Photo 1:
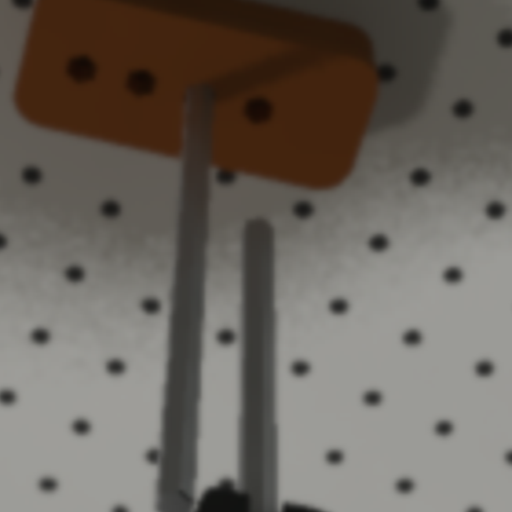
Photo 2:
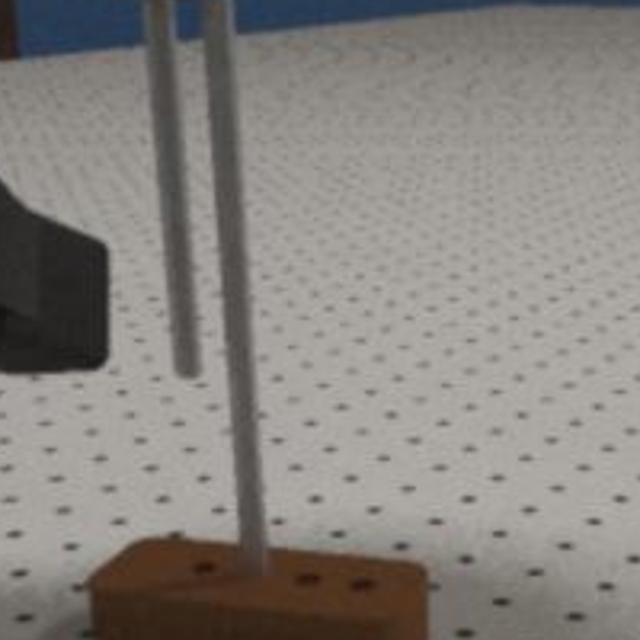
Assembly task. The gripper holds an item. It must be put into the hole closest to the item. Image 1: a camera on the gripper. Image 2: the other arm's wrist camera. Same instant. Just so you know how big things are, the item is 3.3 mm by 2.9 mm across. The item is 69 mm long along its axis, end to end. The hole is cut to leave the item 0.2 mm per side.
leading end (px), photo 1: (257, 229)
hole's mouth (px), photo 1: (258, 110)
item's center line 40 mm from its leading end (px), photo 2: (158, 5)
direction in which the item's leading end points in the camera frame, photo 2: [0.00, 0.91, 0.41]
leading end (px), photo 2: (188, 375)
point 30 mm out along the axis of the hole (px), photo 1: (259, 263)
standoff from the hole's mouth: 24.1 mm
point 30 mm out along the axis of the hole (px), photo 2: (183, 325)
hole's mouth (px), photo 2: (203, 568)
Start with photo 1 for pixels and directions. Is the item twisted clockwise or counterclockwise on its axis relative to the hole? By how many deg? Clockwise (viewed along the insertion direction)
Unclear from this view: somewhere between 7 deg clockwise and 26 deg counterclockwise. I'd look again from closer, or from another side.
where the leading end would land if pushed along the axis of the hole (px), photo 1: (257, 110)
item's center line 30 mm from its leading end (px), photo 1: (257, 427)
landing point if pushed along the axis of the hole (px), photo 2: (204, 567)
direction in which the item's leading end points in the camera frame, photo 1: [0.00, -0.38, 0.93]
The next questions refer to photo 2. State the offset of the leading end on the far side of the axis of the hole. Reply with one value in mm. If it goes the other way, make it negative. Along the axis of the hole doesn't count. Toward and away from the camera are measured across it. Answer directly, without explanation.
0.0
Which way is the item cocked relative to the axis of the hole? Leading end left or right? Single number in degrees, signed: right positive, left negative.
0
